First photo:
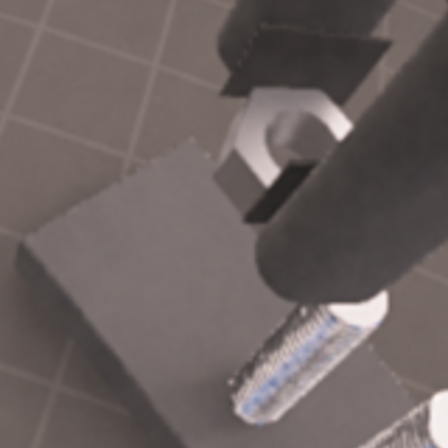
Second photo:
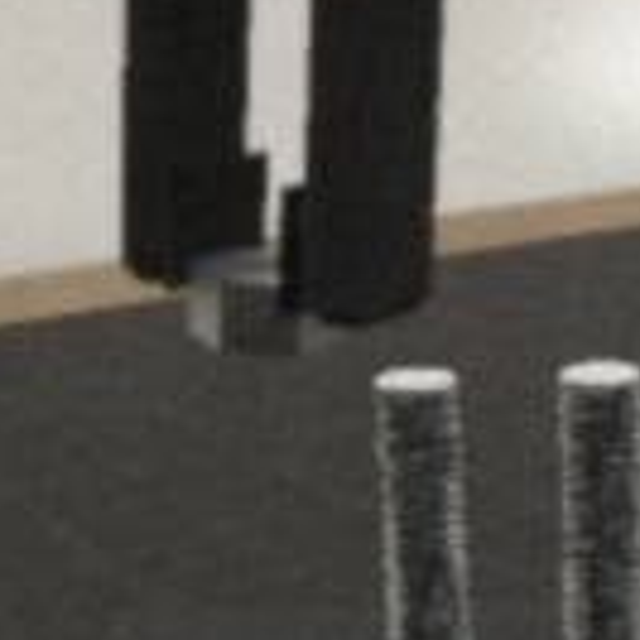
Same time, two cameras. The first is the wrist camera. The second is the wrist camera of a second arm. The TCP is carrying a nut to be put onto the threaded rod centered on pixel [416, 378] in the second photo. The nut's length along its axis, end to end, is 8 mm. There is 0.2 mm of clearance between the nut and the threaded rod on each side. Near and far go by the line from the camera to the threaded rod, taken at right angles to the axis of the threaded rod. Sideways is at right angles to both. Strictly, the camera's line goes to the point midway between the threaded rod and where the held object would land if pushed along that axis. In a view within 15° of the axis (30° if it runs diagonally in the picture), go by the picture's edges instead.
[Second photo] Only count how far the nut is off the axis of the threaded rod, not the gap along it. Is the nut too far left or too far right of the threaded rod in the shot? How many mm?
Left, 17 mm

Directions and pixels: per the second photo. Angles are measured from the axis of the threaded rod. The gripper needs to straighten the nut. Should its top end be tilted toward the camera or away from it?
away

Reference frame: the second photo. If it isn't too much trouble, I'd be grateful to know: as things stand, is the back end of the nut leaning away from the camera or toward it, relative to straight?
Toward

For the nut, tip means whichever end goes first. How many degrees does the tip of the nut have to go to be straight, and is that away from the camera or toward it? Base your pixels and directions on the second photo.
3°, toward the camera

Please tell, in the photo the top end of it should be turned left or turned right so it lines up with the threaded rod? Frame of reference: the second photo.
left
